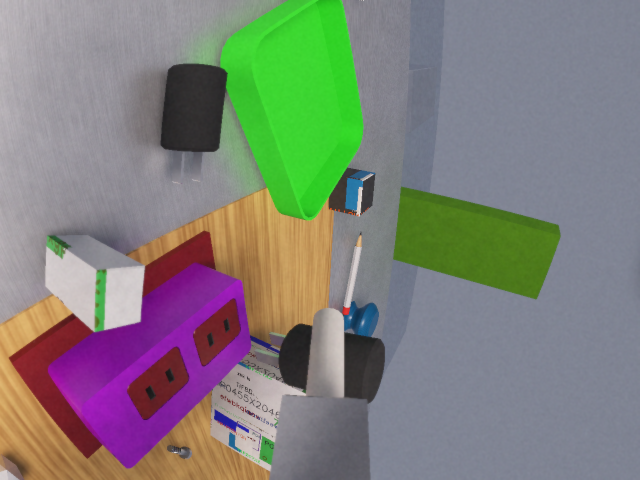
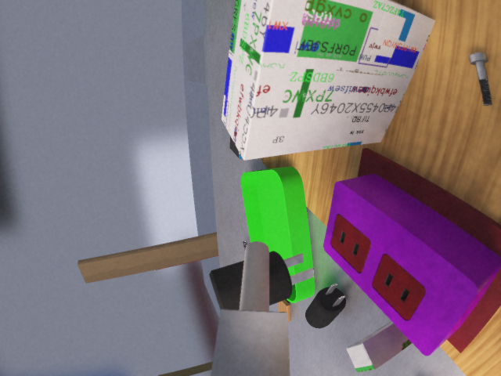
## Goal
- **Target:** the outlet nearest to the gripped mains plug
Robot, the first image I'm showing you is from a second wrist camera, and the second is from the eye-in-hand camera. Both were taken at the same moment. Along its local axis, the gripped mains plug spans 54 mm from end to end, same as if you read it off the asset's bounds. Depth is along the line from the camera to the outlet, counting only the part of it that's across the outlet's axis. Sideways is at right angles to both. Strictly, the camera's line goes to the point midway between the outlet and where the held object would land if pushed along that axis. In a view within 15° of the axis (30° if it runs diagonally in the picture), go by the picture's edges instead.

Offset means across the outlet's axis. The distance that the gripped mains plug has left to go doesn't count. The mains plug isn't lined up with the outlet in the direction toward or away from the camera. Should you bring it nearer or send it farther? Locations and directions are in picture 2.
Nearer

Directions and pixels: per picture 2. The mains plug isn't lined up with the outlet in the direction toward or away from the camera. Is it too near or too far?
Too far

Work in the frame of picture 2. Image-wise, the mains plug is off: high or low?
Low

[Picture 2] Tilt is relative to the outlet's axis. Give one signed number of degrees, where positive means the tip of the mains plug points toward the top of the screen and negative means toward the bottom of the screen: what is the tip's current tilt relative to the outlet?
2

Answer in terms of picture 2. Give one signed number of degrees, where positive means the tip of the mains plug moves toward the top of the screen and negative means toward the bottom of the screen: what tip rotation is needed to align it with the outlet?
-2

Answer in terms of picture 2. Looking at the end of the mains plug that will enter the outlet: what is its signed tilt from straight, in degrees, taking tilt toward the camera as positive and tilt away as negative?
9°

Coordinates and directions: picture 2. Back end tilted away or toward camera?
away
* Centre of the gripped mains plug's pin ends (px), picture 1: (263, 346)
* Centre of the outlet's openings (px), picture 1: (218, 332)
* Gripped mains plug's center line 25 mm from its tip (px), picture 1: (312, 358)
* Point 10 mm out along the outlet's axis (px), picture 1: (233, 340)
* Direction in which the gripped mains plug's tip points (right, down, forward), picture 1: [-0.90, -0.09, 0.43]
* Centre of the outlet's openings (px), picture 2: (348, 243)
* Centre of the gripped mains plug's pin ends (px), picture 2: (308, 264)
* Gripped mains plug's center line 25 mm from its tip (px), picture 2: (266, 279)
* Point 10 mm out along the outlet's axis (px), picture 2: (336, 248)
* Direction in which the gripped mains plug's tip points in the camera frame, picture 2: [0.94, -0.26, 0.21]
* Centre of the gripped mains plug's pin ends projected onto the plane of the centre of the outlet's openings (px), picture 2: (346, 250)
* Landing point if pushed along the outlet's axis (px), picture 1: (217, 323)

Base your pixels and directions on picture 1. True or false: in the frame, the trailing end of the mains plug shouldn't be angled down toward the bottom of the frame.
False
